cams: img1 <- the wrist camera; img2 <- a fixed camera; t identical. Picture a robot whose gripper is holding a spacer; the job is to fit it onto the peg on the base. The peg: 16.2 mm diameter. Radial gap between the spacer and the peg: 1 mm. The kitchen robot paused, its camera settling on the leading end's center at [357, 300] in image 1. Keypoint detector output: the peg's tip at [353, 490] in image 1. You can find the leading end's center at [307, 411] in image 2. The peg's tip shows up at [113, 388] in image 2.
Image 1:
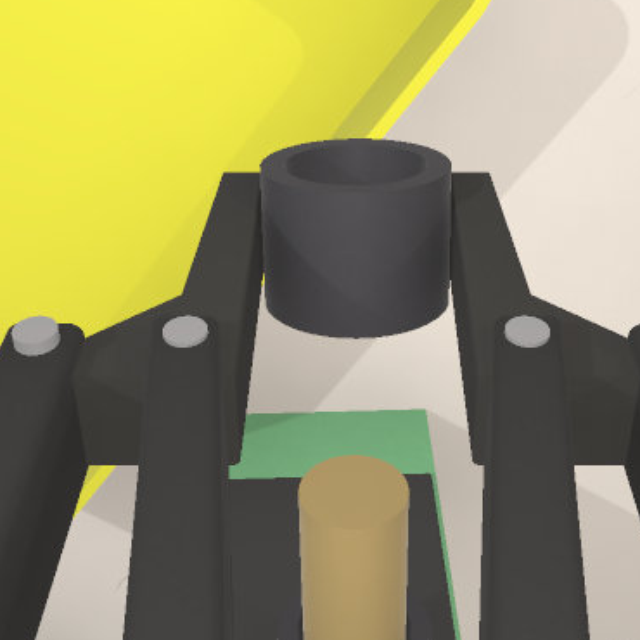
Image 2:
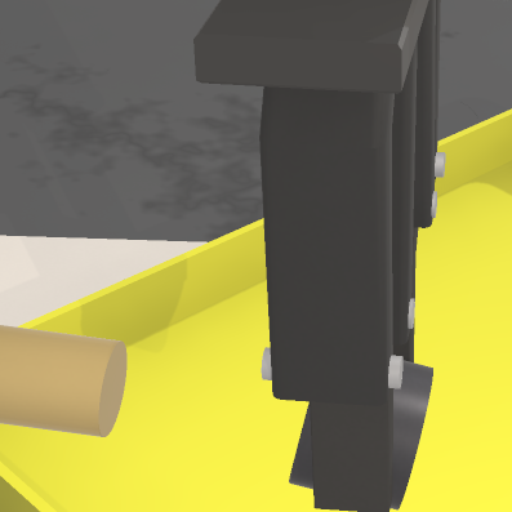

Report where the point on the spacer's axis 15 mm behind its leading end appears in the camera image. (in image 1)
[355, 192]
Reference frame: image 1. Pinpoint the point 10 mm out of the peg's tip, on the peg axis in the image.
[353, 435]
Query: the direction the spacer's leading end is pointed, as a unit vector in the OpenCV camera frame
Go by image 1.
[0.01, 0.94, 0.33]
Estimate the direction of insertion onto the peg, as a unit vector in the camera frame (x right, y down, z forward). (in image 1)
[0.00, 0.89, 0.46]
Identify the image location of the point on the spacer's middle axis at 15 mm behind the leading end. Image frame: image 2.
[393, 432]
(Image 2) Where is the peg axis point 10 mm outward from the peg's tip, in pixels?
[171, 396]
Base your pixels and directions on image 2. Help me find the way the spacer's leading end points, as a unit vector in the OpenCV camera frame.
[-0.97, -0.25, -0.06]
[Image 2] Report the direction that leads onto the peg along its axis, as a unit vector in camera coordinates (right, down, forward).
[-0.99, -0.13, 0.01]
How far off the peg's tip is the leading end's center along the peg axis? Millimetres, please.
33 mm
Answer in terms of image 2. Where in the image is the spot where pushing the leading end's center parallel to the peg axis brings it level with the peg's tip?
[112, 385]
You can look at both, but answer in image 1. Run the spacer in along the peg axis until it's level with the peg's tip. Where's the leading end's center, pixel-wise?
[357, 496]
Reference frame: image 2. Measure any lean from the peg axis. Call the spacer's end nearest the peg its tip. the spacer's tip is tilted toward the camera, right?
yes
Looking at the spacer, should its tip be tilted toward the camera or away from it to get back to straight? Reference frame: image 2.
away
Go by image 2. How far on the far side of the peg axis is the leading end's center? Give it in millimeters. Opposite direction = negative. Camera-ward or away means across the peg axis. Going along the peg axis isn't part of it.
-1
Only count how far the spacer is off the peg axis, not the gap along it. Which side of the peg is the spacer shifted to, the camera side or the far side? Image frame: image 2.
The camera side, 1 mm.
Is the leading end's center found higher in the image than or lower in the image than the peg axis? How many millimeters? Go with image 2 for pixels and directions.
higher, 1 mm
